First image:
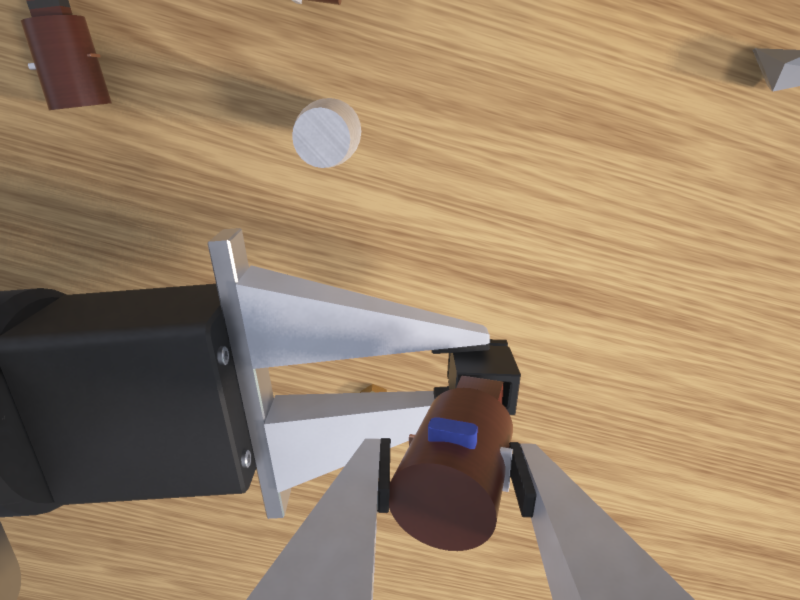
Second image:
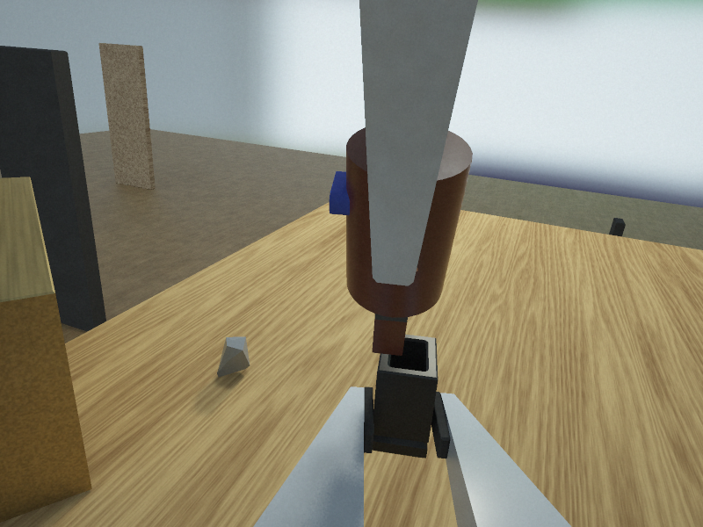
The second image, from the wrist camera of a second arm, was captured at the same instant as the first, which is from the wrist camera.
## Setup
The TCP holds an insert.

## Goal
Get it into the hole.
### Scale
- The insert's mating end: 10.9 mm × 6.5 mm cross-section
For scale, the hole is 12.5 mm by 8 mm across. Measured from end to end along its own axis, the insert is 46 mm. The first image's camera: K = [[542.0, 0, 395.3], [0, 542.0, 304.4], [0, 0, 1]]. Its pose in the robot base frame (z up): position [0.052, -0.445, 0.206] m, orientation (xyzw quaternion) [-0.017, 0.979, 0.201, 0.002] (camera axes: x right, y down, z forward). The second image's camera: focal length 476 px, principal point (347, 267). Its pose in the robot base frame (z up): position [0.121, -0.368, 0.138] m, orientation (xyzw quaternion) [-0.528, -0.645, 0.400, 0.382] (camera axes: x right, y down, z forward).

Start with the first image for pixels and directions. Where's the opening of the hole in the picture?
(486, 395)
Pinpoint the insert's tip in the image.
(481, 388)
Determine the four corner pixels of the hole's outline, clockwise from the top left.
(465, 381), (511, 383), (507, 408), (463, 406)
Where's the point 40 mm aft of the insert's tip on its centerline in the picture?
(446, 489)
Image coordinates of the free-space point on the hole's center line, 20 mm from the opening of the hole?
(499, 439)
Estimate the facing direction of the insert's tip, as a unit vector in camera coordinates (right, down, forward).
[0.31, -0.36, 0.88]
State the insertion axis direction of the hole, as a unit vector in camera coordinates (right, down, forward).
[0.01, -0.38, 0.93]
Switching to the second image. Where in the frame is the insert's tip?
(388, 336)
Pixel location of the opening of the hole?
(408, 352)
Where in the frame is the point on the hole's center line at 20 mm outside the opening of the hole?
(418, 273)
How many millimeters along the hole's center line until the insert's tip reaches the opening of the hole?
5 mm
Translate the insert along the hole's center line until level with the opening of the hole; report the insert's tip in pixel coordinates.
(386, 356)
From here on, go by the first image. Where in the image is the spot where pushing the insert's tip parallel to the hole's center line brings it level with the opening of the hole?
(479, 378)
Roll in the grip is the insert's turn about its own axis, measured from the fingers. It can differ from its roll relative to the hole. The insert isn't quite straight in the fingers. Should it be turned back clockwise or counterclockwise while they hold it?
It should be turned back clockwise, 3 degrees.
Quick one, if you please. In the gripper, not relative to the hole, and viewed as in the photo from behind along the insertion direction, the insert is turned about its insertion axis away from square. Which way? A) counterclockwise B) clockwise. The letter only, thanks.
A
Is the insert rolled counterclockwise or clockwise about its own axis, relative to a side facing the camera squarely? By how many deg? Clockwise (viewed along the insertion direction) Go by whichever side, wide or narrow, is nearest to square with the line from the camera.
counterclockwise, 14°
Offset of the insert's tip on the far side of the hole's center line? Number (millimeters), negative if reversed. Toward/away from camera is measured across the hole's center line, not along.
-6
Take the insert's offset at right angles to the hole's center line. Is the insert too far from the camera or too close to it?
Too close to the camera, by 6 mm.
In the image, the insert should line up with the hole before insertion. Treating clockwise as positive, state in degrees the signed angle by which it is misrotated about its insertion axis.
-3°
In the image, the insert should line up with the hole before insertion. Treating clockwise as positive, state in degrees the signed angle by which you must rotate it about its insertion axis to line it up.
+3°
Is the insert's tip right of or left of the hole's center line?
left
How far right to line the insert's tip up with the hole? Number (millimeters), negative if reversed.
1
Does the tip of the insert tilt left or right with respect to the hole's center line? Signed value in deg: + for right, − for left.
17
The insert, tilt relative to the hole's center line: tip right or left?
right
